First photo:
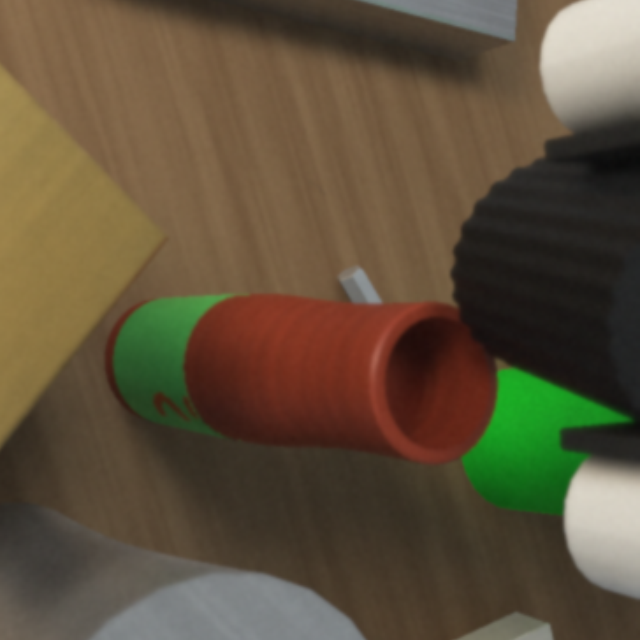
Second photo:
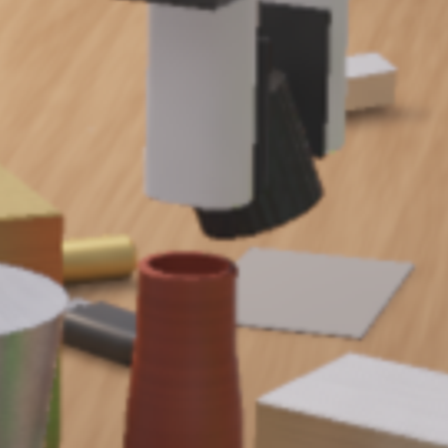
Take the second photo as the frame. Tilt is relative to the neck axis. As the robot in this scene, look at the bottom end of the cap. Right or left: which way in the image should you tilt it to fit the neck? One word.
left

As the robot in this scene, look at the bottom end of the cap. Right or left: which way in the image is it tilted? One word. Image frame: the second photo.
right

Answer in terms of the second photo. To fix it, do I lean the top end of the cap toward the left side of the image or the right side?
Right side

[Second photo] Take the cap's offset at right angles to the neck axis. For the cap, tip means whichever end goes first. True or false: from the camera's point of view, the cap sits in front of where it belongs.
False

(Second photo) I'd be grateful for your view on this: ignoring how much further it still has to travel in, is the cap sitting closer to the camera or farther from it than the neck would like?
farther

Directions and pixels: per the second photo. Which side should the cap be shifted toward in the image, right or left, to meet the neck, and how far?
Left, 14 mm

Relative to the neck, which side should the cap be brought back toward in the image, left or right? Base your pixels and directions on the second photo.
Left

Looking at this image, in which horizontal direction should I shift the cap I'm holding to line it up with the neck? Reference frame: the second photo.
To the left.

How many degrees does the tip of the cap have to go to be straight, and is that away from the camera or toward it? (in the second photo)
5°, toward the camera

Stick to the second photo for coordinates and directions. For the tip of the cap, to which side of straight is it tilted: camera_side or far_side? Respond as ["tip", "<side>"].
["tip", "far_side"]
